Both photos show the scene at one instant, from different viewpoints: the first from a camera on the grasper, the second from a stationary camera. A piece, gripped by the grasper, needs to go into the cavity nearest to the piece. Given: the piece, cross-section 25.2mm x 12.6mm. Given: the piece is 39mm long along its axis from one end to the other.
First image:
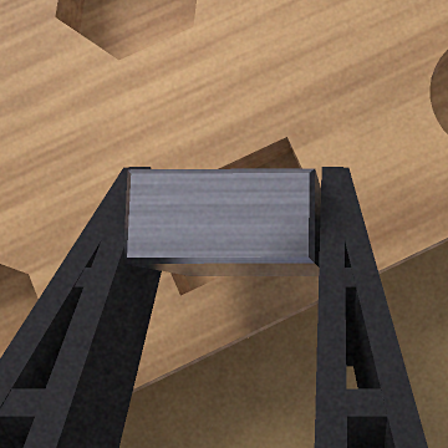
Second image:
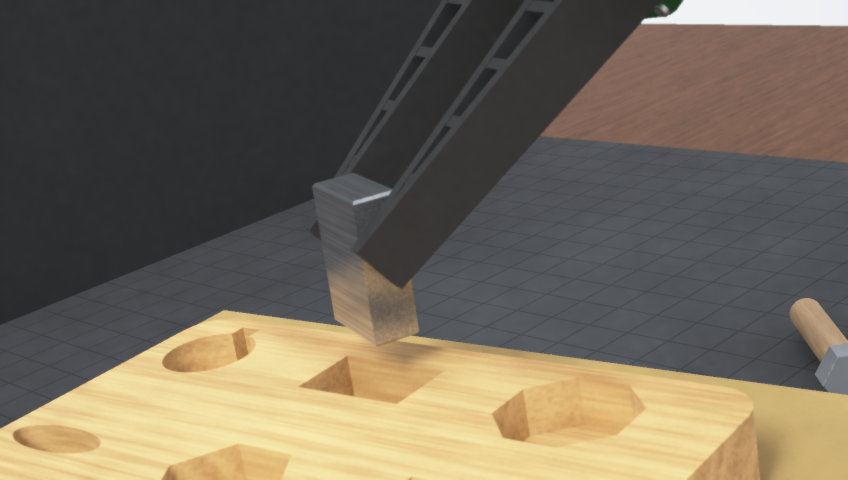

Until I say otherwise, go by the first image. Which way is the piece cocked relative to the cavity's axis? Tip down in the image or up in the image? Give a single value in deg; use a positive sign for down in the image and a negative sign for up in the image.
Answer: 0
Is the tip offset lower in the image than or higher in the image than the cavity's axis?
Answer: Lower
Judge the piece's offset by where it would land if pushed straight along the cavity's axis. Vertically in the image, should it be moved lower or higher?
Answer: Higher
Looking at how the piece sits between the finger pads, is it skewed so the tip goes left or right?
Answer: Right
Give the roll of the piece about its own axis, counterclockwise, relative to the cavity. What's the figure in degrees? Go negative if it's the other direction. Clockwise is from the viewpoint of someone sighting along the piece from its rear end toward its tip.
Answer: -26
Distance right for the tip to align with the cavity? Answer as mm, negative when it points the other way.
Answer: -6.6
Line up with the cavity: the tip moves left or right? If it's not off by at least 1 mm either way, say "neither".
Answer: Left
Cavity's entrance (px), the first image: [234, 214]
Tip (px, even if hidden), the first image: [260, 242]
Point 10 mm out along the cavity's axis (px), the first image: [226, 207]
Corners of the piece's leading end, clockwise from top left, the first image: [198, 213], [323, 213], [323, 272], [196, 272]
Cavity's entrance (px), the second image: [370, 378]
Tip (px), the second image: [376, 327]
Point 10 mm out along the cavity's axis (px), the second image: [364, 343]
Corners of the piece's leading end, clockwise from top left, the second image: [338, 321], [375, 309], [415, 333], [377, 346]
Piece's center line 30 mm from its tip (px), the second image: [359, 220]
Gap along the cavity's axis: 10.3 mm
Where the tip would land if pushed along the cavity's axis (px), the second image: [382, 363]
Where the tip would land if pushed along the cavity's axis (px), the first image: [266, 248]
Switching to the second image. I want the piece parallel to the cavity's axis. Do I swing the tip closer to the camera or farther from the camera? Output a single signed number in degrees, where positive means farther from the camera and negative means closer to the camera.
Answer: -1
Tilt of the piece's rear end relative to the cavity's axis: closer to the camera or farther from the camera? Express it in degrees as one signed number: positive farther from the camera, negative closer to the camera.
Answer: -1
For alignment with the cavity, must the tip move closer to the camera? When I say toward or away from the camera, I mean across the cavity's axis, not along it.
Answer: Yes
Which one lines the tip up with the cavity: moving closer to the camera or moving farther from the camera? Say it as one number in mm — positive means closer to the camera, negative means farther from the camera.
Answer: +8.7
